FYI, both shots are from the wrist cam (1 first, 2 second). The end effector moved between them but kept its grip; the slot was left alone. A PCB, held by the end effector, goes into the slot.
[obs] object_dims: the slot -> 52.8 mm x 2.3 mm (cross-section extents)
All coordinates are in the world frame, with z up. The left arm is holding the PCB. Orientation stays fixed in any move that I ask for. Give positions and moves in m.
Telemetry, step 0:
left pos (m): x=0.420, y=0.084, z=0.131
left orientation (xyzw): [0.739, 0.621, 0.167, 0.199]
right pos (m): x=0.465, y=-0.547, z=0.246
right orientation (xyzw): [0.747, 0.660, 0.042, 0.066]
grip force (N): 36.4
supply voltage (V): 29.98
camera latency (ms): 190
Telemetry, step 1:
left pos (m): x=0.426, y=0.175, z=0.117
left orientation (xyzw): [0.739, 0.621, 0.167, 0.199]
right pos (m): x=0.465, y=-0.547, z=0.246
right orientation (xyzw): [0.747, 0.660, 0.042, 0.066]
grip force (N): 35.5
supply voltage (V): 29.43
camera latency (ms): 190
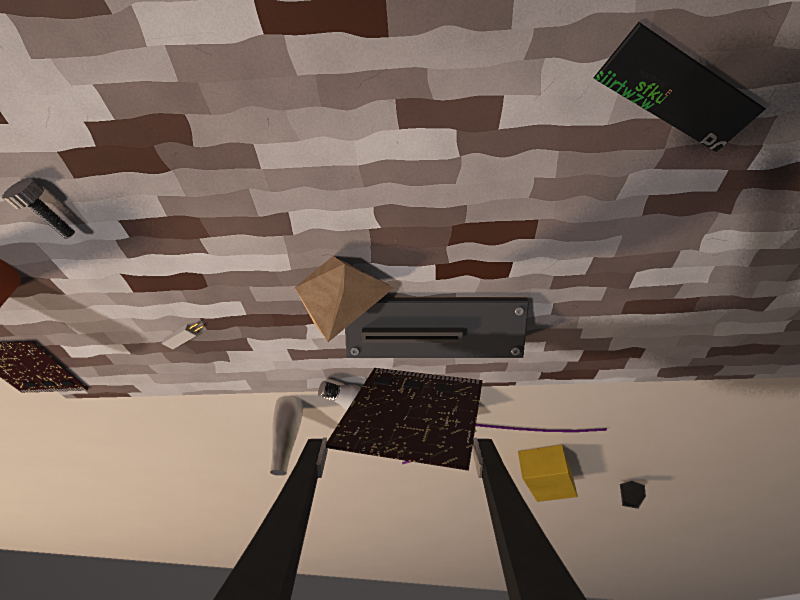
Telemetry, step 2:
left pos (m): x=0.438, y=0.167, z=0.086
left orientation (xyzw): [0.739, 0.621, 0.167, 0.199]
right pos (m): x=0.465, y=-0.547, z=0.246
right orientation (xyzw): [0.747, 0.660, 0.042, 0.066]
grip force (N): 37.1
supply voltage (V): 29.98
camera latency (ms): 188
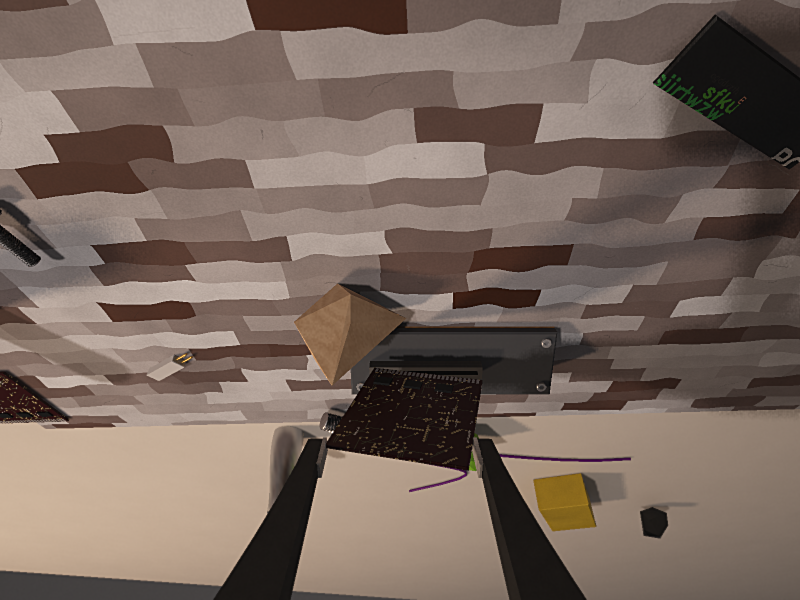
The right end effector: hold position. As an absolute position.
x=0.465, y=-0.547, z=0.246
